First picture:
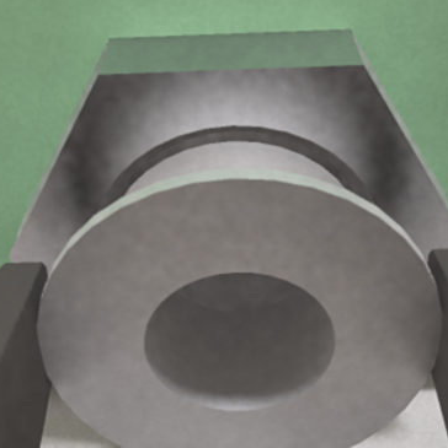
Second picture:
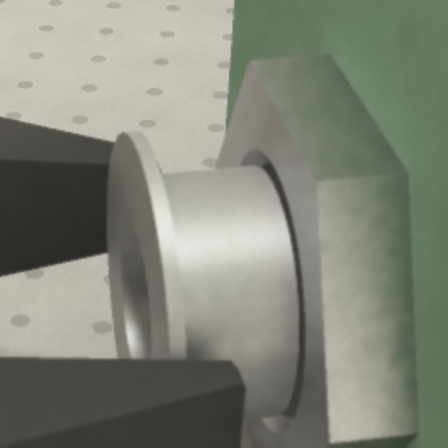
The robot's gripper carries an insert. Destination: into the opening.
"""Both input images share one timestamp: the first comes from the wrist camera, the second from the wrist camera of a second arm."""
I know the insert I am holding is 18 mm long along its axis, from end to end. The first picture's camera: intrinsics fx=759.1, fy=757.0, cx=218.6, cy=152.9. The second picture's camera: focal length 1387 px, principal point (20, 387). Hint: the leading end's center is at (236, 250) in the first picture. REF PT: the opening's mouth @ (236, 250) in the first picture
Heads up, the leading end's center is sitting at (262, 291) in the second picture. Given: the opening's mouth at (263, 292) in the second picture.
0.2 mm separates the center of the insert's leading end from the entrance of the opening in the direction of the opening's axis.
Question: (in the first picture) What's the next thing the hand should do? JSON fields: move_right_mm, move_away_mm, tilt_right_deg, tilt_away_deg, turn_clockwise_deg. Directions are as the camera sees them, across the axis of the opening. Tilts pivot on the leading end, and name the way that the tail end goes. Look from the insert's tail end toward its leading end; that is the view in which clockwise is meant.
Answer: {"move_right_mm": 0.1, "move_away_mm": 0.1, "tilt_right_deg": 0, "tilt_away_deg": 0, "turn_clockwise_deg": 0}
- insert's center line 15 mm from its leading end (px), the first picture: (238, 326)
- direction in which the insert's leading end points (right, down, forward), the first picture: [0.00, -0.52, 0.85]
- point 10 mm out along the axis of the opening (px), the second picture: (194, 299)
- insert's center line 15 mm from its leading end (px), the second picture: (158, 302)
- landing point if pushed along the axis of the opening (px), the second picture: (263, 291)
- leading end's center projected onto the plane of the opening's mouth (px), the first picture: (236, 250)
